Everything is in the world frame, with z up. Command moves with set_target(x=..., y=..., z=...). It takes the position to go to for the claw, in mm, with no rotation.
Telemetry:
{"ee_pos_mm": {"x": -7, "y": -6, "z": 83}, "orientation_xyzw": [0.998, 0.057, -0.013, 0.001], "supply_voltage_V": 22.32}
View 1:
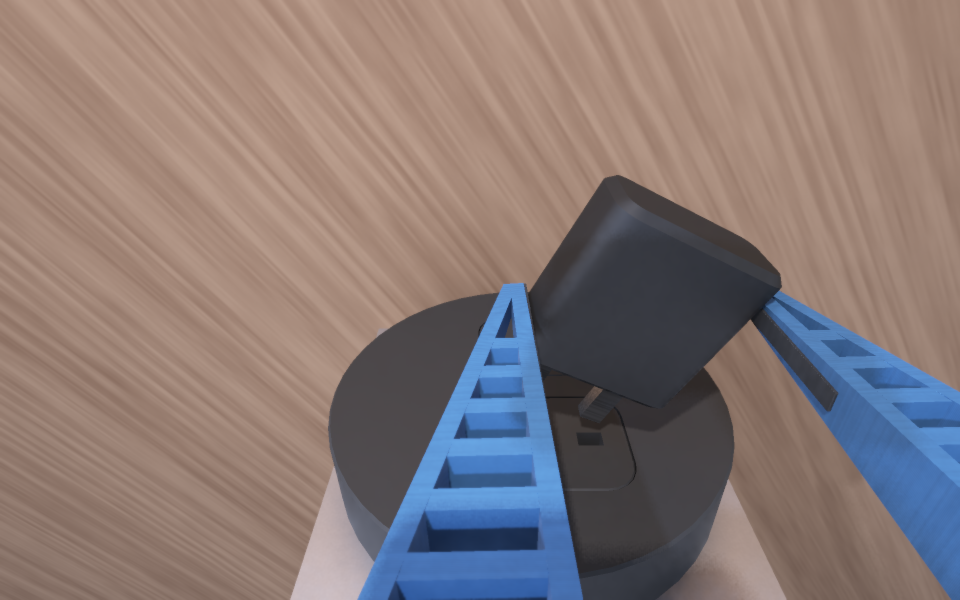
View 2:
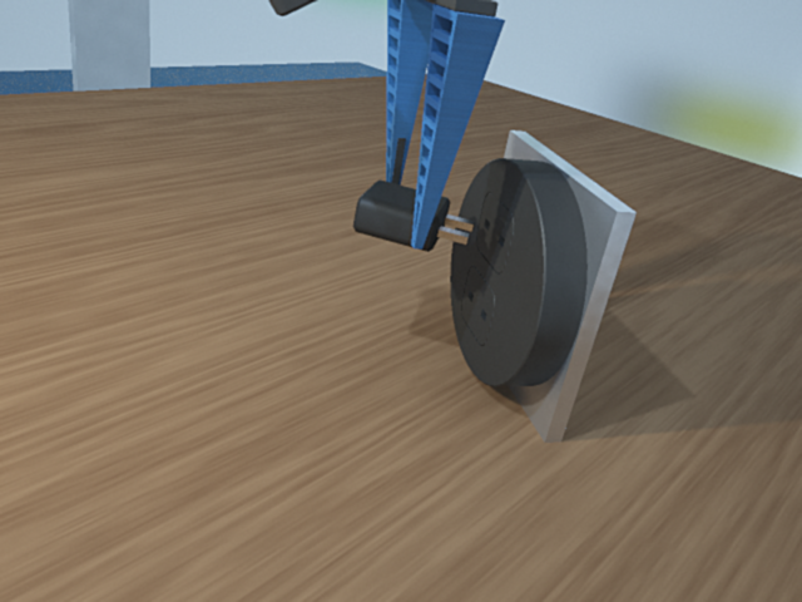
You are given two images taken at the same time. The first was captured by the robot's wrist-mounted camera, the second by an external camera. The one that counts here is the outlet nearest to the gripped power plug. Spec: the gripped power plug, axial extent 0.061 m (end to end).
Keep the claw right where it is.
set_target(x=-7, y=-6, z=83)
